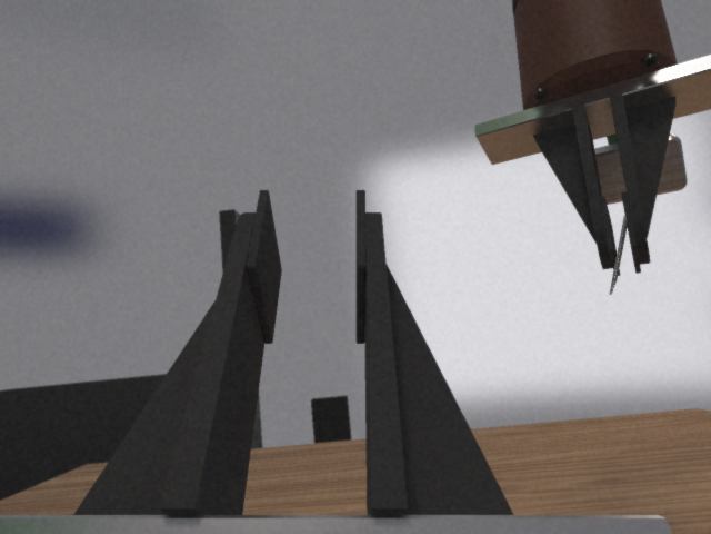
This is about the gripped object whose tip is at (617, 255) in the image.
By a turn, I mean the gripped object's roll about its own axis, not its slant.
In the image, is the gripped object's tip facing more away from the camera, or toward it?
Toward
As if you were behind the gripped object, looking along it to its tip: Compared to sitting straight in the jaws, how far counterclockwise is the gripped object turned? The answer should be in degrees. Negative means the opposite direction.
18.7
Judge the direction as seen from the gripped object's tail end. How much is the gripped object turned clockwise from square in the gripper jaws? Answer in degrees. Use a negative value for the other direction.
-18.7
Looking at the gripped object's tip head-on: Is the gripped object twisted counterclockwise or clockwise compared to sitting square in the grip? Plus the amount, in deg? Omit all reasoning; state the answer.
Clockwise, 18.7°
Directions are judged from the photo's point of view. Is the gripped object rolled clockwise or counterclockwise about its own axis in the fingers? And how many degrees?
Clockwise, 18.7°
